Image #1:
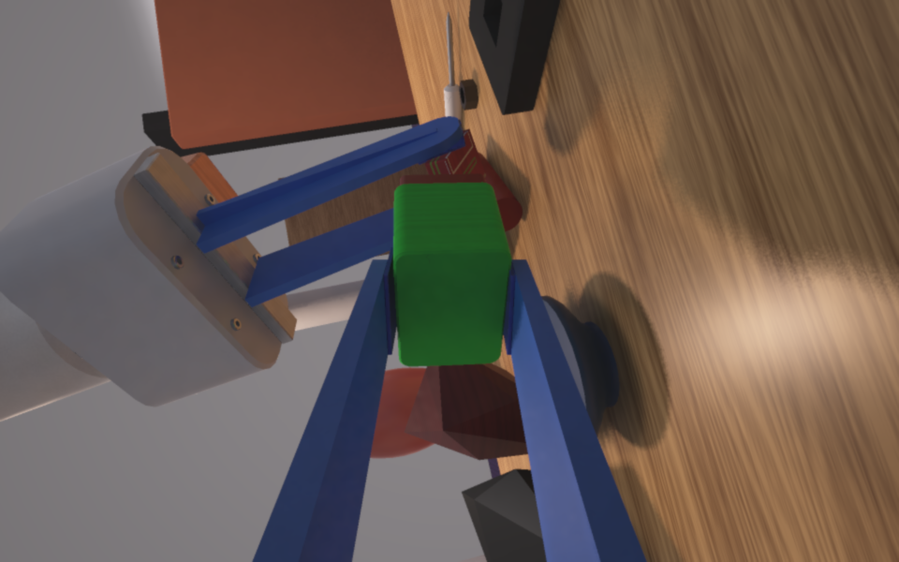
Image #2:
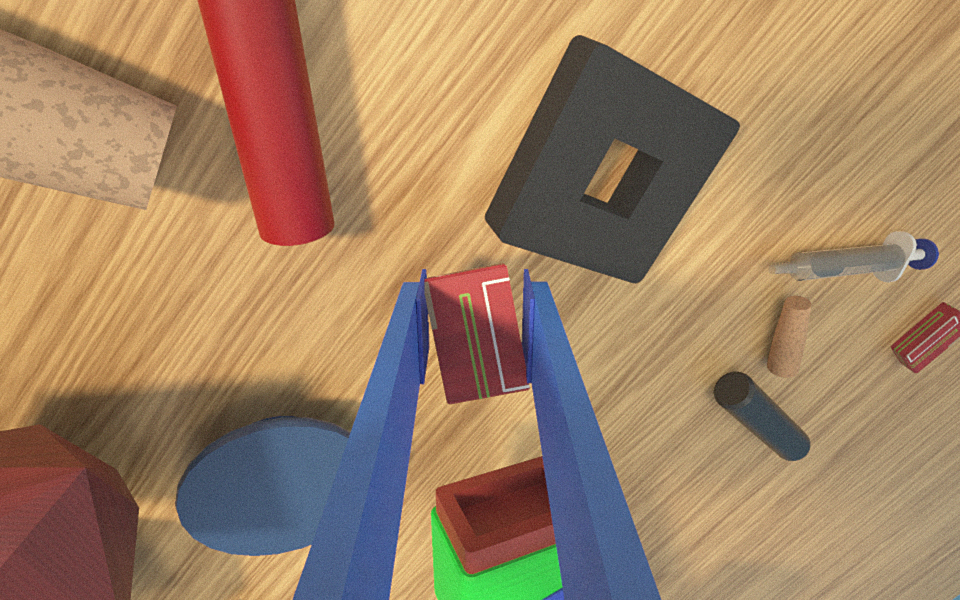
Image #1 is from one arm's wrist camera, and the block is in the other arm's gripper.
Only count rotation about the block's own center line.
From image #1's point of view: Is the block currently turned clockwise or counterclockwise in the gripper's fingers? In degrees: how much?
counterclockwise, 2°
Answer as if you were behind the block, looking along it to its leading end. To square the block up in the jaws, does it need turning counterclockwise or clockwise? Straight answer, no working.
counterclockwise
